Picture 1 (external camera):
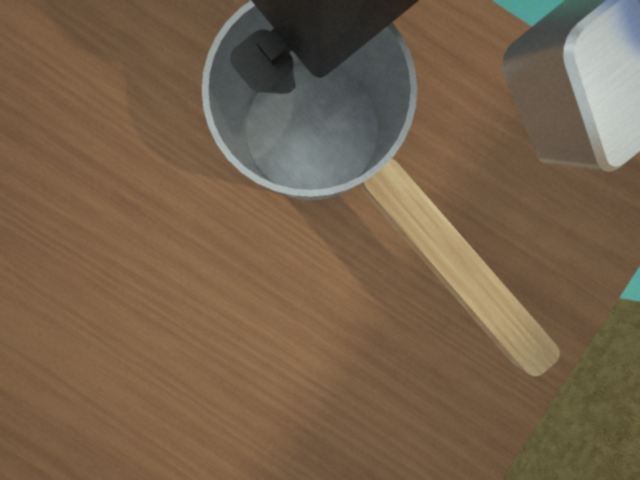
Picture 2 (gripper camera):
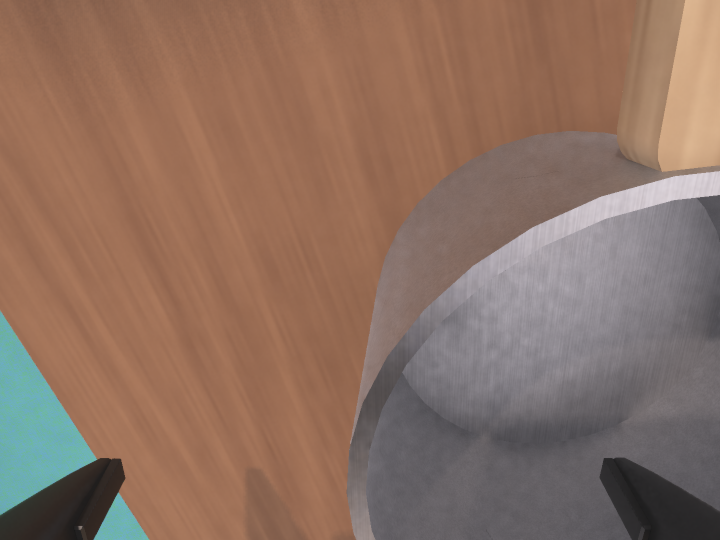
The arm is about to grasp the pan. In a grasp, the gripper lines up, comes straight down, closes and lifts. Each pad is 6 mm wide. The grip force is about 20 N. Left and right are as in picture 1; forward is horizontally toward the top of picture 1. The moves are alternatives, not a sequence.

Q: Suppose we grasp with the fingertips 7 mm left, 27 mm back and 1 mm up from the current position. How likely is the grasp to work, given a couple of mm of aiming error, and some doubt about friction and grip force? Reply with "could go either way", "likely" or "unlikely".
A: likely

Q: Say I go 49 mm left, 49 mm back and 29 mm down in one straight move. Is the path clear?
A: No
